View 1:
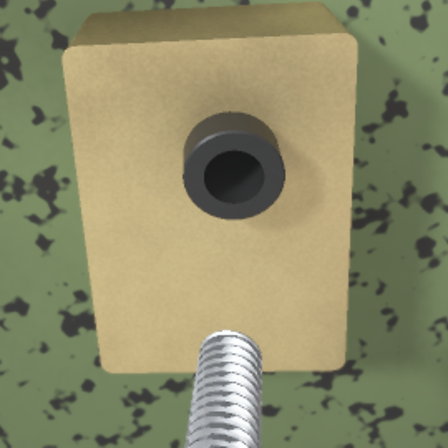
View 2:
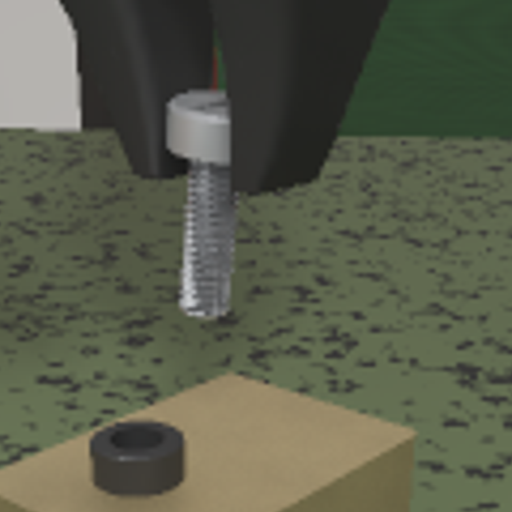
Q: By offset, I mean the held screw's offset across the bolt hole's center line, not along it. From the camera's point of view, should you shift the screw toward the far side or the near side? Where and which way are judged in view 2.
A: The near side
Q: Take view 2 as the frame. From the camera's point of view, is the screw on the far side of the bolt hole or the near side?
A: The far side
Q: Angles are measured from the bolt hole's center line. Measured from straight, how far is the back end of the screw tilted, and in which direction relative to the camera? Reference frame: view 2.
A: 5°, toward the camera
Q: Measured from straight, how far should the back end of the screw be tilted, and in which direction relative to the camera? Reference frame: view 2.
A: 5°, away from the camera
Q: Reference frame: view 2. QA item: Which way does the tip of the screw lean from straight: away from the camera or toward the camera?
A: The tip leans 5° away from the camera.
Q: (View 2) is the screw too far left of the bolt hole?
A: no
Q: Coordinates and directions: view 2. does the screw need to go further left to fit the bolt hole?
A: yes
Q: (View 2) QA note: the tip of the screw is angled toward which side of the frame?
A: Left
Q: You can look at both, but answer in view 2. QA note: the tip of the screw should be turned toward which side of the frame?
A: Right
